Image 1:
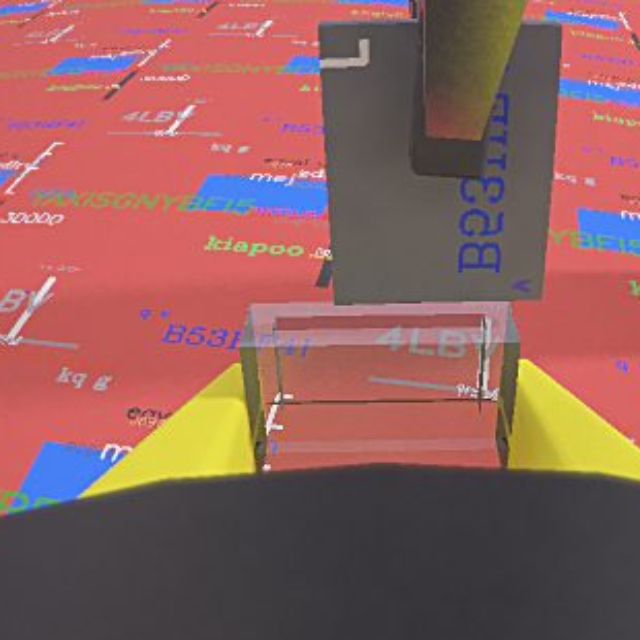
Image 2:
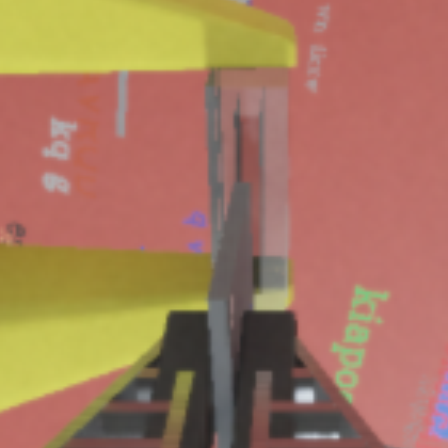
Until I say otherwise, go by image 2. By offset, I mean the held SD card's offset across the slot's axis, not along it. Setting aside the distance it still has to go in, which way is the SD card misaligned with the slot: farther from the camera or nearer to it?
Farther

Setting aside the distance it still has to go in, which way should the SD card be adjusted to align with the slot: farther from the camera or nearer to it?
Nearer

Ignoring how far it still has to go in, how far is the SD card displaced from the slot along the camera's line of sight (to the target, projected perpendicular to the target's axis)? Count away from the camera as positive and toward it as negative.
+6.8 mm
